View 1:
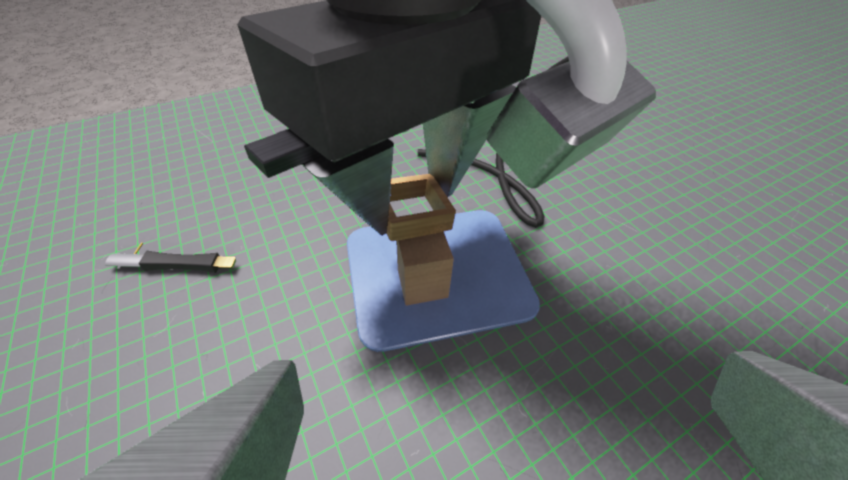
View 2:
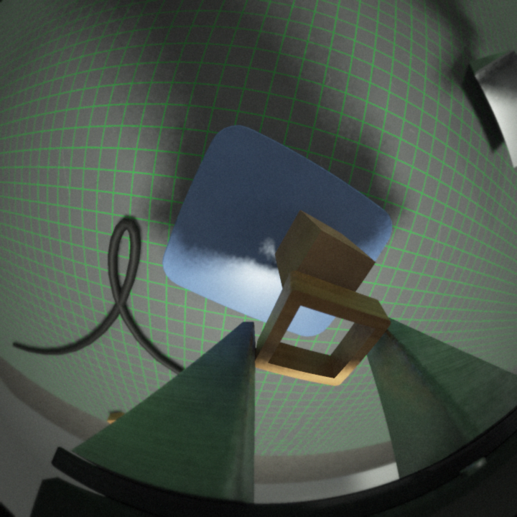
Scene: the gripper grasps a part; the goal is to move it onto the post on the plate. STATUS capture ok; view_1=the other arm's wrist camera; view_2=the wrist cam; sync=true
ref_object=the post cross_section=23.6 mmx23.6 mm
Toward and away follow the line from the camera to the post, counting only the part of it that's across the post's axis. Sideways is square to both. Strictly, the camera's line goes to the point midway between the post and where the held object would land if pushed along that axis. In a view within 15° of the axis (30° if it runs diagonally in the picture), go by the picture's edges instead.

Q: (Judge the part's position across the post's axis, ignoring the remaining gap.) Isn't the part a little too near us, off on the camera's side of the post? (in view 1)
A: No
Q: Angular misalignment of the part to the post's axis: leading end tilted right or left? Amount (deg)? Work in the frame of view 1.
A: left, 5 degrees
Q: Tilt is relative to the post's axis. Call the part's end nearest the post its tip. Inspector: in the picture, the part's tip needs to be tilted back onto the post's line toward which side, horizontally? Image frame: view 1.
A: Right
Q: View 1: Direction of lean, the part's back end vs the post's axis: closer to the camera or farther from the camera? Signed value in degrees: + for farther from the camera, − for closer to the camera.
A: +5
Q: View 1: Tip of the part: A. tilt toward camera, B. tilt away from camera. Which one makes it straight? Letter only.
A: B
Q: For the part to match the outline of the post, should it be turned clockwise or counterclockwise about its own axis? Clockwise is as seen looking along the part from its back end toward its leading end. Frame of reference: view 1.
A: clockwise
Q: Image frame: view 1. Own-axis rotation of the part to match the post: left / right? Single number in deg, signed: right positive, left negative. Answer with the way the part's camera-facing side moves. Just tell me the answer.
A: -8
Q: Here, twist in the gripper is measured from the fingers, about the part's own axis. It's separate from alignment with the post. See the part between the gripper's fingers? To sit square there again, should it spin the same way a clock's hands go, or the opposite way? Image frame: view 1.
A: It should spin the opposite way to a clock's hands, by 21°.
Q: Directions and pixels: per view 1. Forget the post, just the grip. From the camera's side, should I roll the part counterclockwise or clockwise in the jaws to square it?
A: counterclockwise
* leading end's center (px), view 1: (411, 214)
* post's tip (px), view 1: (423, 243)
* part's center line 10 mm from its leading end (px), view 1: (412, 198)
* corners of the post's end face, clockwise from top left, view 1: (395, 229), (441, 222), (453, 258), (404, 266)
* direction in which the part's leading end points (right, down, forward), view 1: [-0.10, 0.72, 0.69]
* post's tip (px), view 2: (331, 277)
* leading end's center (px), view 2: (316, 324)
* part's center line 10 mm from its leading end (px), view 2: (320, 345)
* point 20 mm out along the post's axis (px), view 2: (353, 312)
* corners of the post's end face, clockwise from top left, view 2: (321, 229), (375, 262), (338, 315), (282, 292)
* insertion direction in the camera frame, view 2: [-0.04, -0.35, 0.94]
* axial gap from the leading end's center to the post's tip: 5.3 mm
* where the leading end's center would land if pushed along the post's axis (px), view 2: (313, 315)
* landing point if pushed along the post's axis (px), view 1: (411, 221)
